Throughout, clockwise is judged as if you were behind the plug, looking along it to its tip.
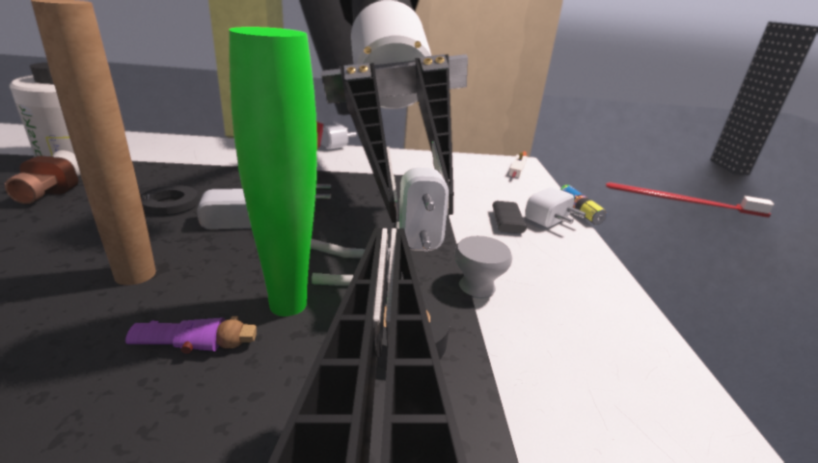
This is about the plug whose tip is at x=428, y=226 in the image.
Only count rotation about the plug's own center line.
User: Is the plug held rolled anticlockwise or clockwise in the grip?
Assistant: anticlockwise
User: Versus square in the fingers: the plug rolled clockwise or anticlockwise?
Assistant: anticlockwise
